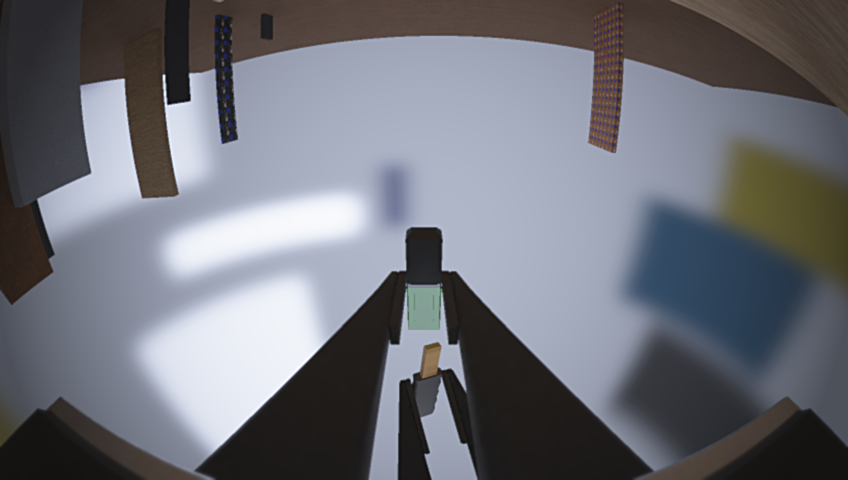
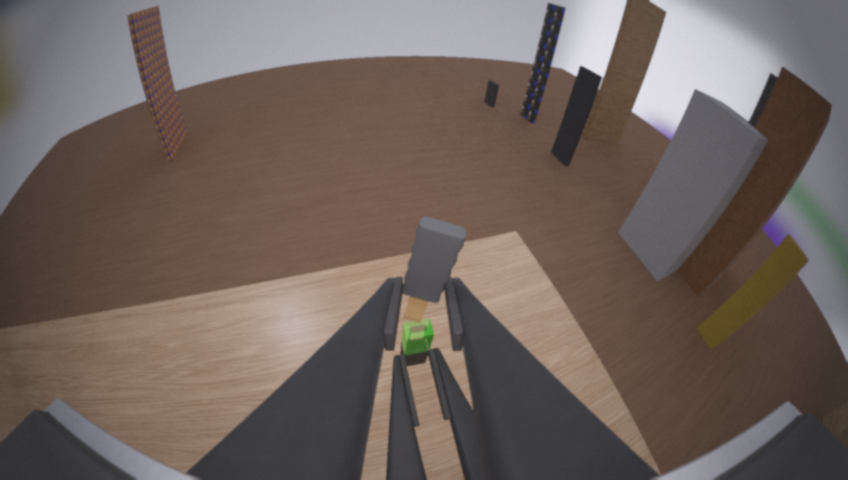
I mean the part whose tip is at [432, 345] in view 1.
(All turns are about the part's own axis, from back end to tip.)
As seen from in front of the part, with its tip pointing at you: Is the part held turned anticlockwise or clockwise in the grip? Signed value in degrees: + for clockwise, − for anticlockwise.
-12

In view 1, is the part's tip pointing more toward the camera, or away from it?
toward
